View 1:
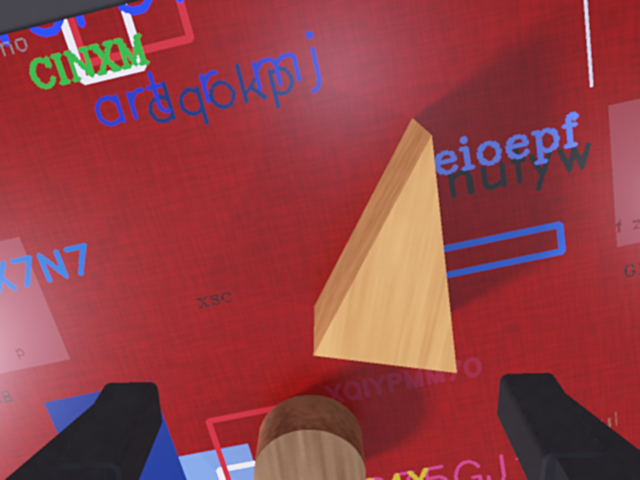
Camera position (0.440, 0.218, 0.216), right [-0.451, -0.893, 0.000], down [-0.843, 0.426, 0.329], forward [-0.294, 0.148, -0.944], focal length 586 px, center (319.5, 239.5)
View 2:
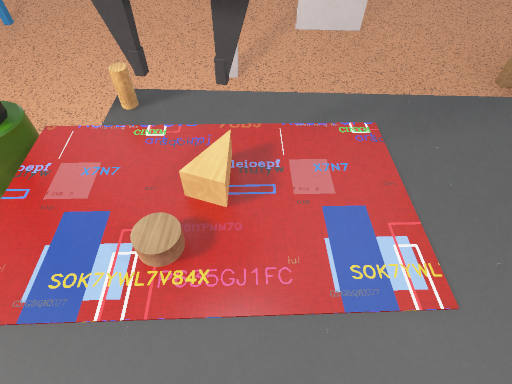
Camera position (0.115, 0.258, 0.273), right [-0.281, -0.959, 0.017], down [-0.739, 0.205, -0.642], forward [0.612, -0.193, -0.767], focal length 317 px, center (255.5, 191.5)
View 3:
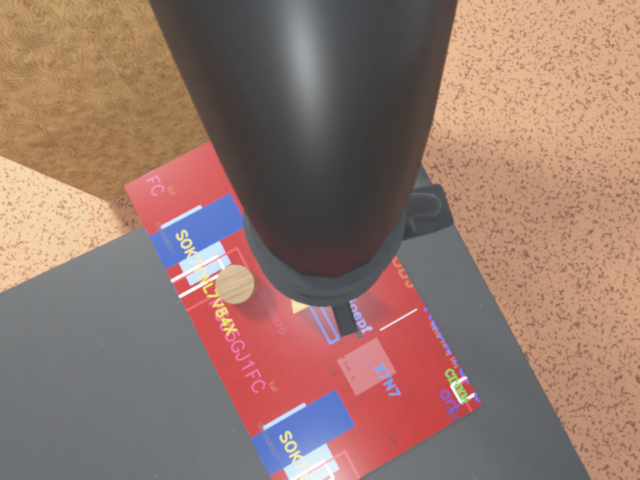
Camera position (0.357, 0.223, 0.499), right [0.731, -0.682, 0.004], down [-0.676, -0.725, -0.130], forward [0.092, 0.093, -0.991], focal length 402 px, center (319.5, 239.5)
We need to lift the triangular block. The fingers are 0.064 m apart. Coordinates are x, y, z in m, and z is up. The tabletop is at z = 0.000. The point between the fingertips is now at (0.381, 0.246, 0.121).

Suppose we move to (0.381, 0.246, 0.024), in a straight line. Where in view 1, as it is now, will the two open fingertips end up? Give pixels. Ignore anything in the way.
(232, 237) and (417, 232)

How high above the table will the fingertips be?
0.024 m

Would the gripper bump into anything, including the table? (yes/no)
yes
